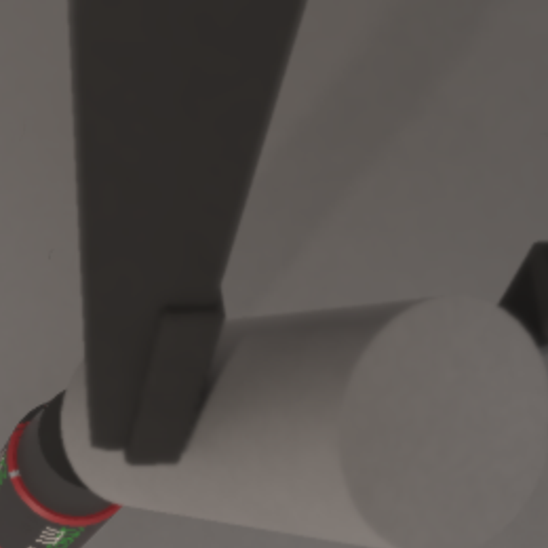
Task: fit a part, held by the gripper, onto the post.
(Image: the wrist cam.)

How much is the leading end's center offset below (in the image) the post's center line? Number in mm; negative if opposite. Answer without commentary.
5.0
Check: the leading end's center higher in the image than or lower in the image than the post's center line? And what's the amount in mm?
5.0 mm lower
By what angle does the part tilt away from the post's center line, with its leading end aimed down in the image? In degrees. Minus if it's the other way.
-21
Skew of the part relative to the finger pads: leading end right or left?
Left
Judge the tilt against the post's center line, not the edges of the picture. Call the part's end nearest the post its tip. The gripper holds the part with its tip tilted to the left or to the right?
The tip is tilted to the left.
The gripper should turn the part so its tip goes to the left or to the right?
So the tip goes to the right.
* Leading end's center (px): (140, 418)
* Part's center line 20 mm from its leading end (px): (244, 422)
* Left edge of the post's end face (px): (87, 418)
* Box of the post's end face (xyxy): [87, 401, 124, 437]
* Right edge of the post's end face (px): (124, 420)
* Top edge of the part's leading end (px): (152, 329)
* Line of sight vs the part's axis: 28°
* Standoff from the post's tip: 13.2 mm
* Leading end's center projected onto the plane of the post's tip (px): (105, 459)
